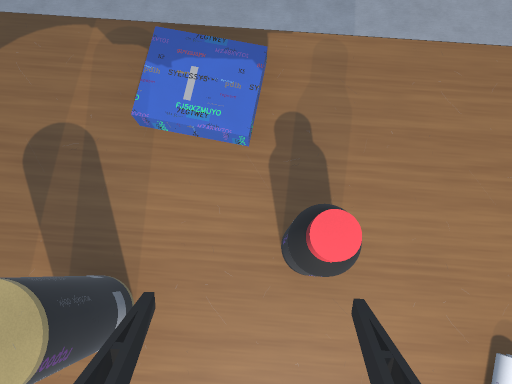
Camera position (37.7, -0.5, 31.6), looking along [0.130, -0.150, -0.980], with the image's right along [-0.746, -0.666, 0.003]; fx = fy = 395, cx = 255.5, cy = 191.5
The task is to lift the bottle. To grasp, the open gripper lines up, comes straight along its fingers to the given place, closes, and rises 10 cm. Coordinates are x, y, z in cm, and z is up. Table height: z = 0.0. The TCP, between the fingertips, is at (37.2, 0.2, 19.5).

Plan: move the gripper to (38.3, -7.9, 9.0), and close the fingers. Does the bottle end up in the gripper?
No.

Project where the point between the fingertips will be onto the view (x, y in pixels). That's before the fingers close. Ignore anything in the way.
(331, 170)

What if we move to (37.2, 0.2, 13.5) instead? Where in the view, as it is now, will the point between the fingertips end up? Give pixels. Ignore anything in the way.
(253, 292)

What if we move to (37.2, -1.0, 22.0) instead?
(286, 273)
